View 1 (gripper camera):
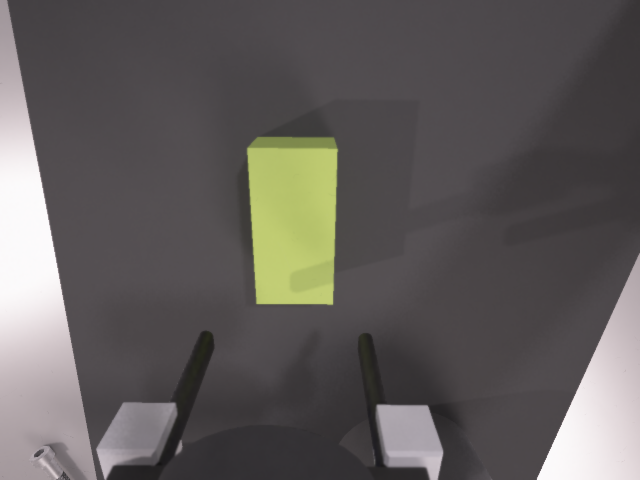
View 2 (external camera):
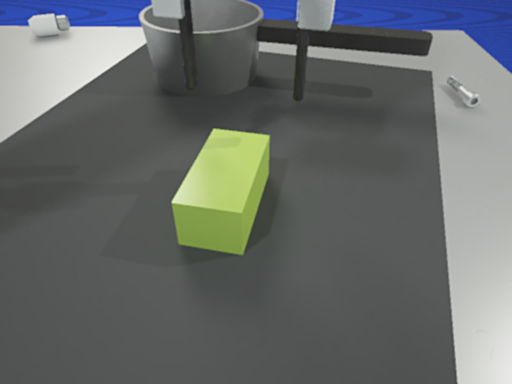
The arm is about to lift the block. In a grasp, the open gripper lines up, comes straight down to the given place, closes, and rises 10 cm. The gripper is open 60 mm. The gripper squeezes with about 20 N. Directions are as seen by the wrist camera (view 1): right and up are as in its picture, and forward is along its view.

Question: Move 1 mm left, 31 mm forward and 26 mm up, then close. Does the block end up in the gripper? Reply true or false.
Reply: true

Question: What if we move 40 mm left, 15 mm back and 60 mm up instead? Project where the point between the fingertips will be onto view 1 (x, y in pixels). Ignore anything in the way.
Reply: [178, 193]

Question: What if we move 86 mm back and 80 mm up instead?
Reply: [249, 50]

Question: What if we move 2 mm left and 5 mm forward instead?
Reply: [282, 338]

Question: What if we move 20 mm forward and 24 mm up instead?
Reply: [290, 278]

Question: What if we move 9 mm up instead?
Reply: [286, 318]

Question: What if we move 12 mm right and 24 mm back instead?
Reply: [315, 358]
